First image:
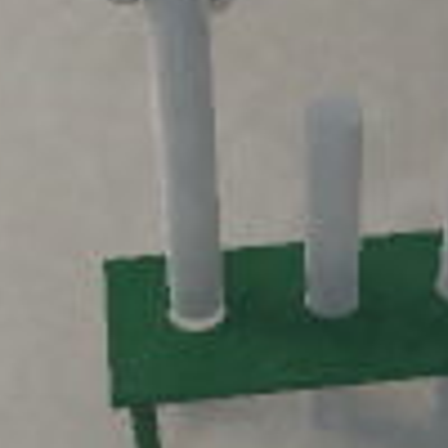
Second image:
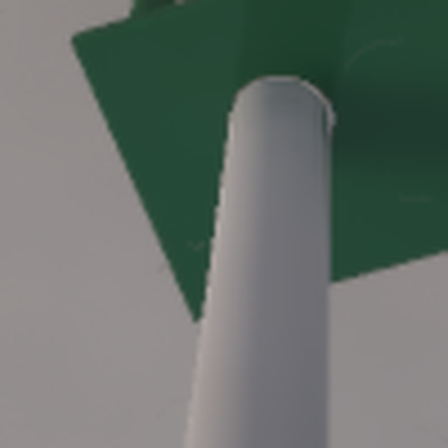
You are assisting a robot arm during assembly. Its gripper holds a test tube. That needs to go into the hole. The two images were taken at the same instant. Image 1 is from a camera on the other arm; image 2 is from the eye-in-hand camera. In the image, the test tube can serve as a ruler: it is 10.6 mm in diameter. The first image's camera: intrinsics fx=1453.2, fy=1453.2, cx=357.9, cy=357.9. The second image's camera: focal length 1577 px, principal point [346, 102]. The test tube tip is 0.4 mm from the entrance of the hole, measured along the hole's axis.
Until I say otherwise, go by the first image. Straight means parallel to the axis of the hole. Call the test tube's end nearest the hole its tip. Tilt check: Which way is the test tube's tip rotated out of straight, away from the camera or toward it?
The tip is rotated 3° toward the camera.

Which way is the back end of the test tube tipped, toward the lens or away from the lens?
Away from the lens

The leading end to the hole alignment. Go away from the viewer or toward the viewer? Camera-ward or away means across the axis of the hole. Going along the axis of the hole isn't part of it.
Toward

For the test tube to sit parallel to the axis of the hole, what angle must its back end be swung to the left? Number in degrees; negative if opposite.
1

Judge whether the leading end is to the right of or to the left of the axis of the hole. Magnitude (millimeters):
0 mm
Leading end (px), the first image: [197, 303]
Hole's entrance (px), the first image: [196, 308]
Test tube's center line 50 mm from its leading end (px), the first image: [183, 103]
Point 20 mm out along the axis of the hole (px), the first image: [189, 238]
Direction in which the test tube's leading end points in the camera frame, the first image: [-0.03, 0.68, 0.74]
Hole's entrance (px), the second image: [280, 124]
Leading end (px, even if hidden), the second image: [279, 118]
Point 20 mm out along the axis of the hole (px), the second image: [274, 219]
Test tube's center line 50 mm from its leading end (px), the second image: [262, 375]
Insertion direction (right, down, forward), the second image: [-0.01, -0.45, 0.89]
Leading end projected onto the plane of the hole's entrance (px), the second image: [279, 117]
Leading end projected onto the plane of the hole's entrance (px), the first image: [197, 304]

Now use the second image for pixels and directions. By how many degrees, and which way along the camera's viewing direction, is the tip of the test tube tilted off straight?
3° away from the camera

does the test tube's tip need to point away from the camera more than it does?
no
